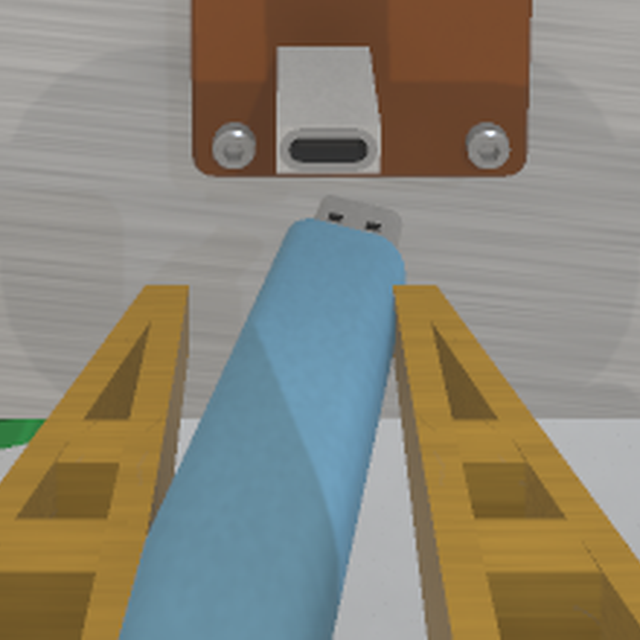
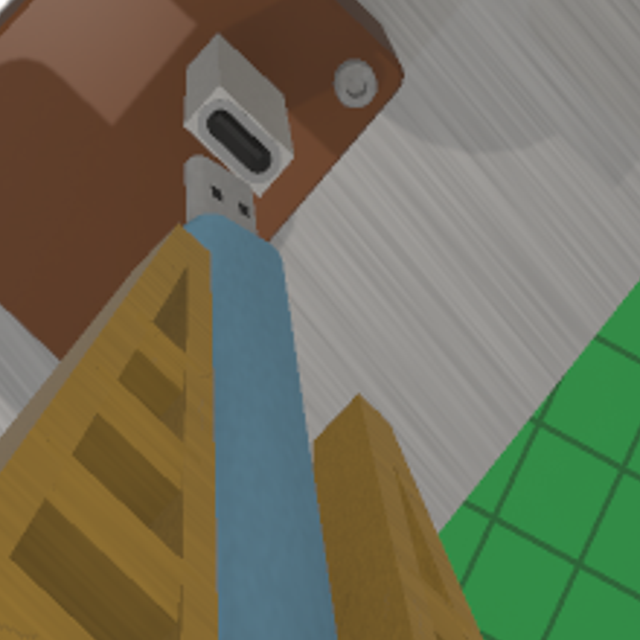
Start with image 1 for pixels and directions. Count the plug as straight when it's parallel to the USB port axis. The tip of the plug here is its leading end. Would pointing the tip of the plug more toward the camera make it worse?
No
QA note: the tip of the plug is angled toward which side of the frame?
Right
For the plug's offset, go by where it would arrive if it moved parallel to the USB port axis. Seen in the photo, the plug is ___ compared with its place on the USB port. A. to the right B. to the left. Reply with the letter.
A
